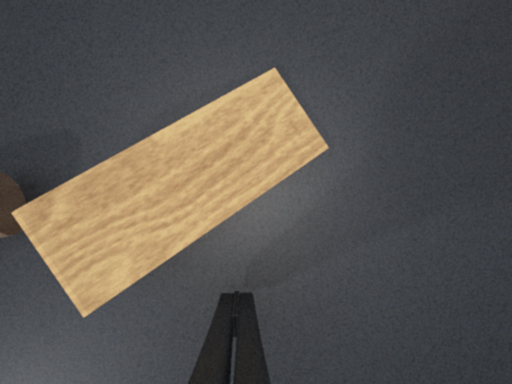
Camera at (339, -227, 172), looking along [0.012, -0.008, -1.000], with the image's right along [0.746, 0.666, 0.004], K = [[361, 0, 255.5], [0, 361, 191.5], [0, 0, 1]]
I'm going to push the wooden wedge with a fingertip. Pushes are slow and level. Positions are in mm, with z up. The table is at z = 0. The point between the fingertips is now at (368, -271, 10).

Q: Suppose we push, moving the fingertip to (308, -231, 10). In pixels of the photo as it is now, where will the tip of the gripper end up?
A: (197, 146)

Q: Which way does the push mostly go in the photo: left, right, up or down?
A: up

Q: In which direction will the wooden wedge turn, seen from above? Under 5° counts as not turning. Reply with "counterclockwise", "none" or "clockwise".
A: counterclockwise
